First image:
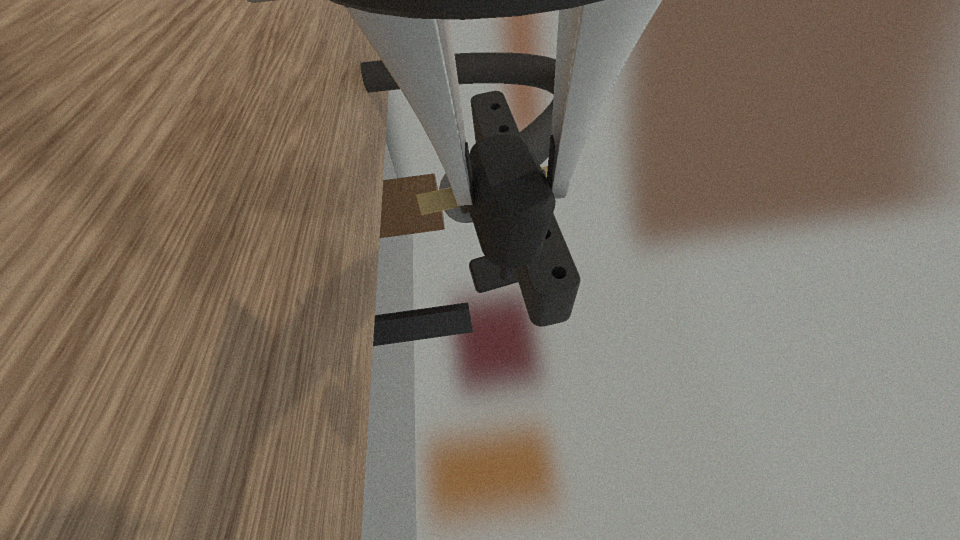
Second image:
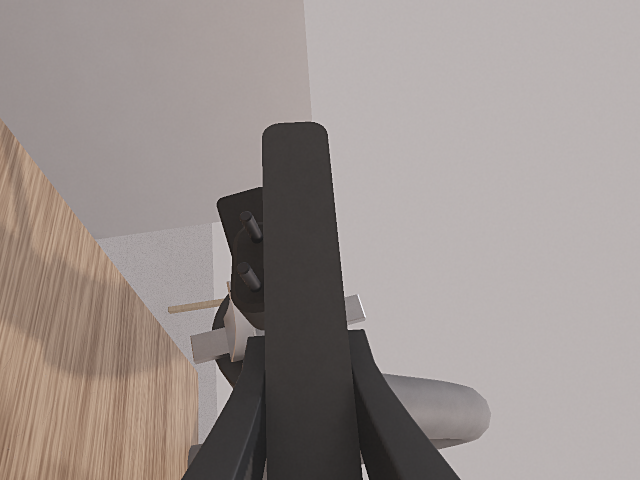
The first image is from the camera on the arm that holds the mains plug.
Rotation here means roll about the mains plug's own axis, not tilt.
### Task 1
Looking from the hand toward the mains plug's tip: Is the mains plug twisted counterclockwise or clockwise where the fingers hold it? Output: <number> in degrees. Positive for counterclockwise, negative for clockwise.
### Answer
13.6
